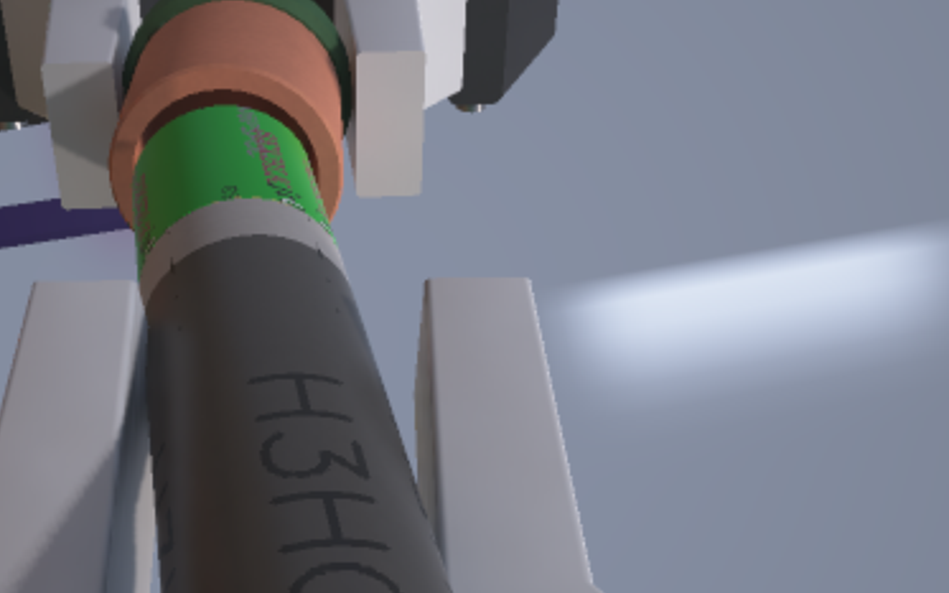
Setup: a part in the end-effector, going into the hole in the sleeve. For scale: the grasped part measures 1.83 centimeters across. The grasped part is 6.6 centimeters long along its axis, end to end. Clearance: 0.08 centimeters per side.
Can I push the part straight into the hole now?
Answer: No. Tilt the part's back end 9° left, pivoting on its leading end. Move the part 2 mm farther from the camera. Then slide it straight in.
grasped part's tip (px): [222, 187]
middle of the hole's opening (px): [226, 177]
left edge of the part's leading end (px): [131, 180]
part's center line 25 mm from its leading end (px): [250, 327]
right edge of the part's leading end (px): [310, 194]
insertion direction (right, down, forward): [-0.01, -0.55, 0.84]
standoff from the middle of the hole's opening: 6 mm
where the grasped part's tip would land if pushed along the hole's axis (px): [226, 159]
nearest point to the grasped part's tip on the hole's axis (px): [222, 205]
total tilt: 9°
